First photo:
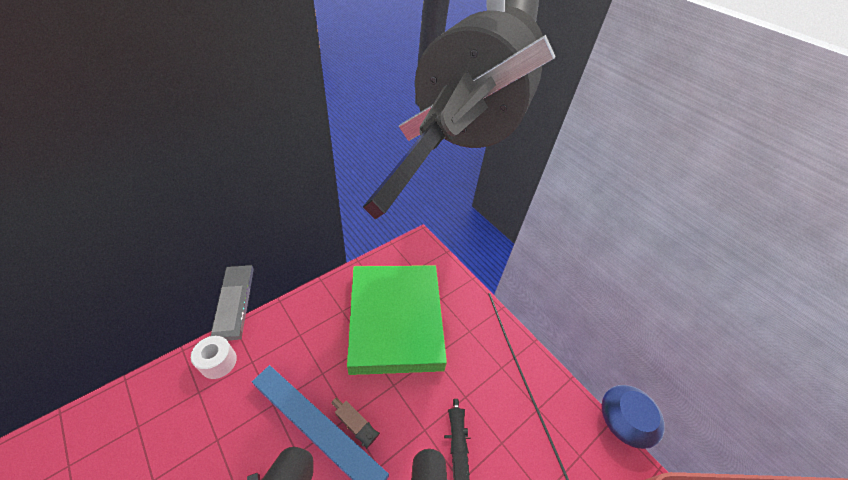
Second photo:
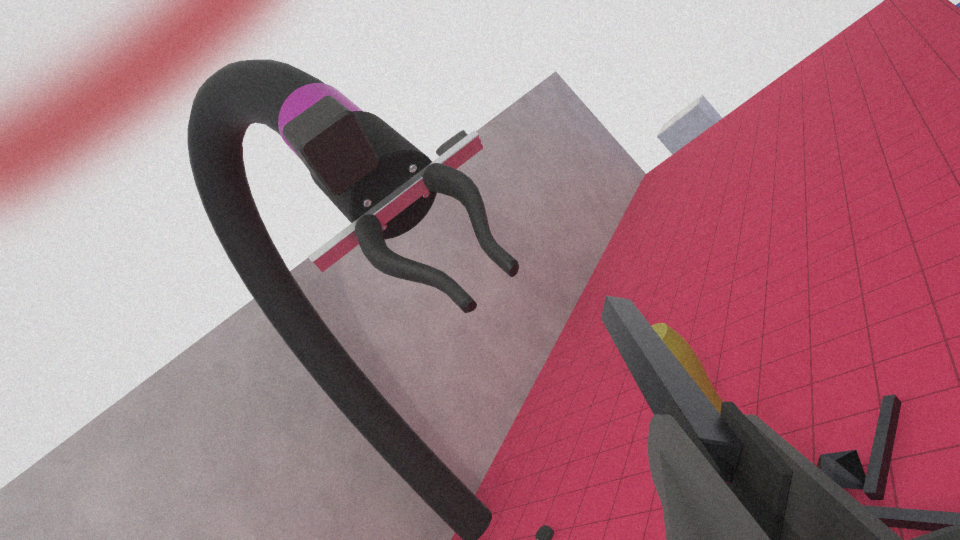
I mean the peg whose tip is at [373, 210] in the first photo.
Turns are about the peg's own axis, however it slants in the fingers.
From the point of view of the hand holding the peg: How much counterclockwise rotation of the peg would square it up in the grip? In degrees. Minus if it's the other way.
8.5
